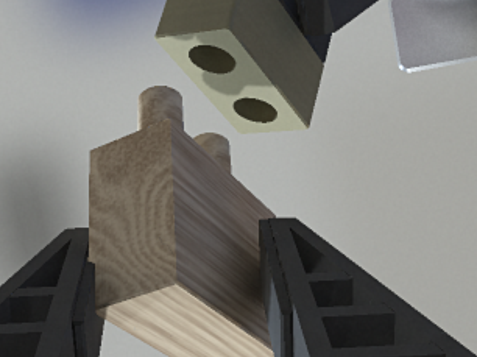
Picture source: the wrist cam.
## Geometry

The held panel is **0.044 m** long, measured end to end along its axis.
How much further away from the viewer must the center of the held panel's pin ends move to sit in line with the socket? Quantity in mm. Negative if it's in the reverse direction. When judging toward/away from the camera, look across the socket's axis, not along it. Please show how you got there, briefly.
Leading end at (185, 120), socket at (234, 85)
Gap along the axis ≈ 9.4 mm
Pushed straight in, it lands at (197, 78)
Its miss has a component of 3.2 px away from the viewer
Scale that way ≈ 2.73 px/mm
Offset = 3.2 / 2.73 = 1.2 mm
So: -1.2

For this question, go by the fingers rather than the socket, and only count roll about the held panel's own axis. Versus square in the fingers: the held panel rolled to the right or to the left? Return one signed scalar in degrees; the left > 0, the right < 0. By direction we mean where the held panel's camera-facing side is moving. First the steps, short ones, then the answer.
Across its leading end, its midline runs from (167, 128) to (202, 113)
Square in the fingers, that would run from (164, 122) to (205, 119)
So it's rolled about 30° to the left
So: 30

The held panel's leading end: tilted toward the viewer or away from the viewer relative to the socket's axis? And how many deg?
10 degrees away

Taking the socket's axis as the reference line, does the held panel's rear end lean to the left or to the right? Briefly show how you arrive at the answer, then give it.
Leading end at (185, 120)
30 mm back along its center line: (192, 263)
If it were straight, that would be at (141, 267)
The difference has a component of 47.7 px to the right
At about 5.82 px/mm, that's 47.7 / 5.82 = 8.2 mm
Its rear end leans asin(8.2 / 30) = 16° that way, so its leading end points to the left
So: right

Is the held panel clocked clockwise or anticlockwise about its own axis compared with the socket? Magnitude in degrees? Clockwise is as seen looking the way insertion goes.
1 degree anticlockwise
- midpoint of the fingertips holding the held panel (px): (182, 258)
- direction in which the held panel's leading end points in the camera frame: [-0.05, -0.86, 0.50]
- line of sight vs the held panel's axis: 53 degrees
